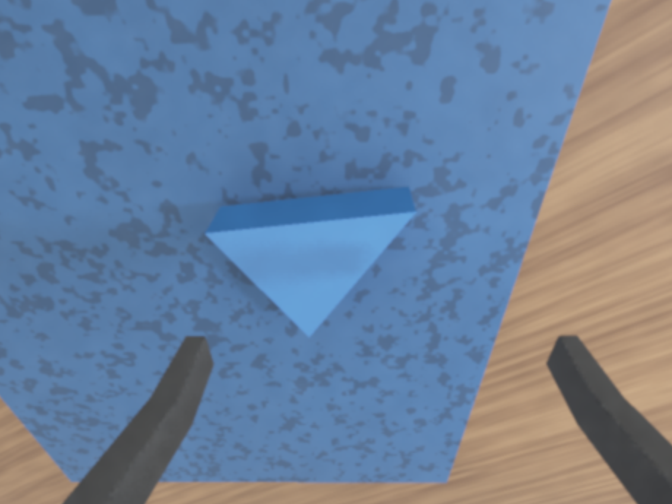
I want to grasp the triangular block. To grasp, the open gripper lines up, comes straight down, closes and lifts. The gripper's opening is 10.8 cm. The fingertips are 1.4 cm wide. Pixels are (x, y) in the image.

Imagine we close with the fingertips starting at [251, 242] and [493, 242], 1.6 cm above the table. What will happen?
A finger hits the triangular block on the way in.
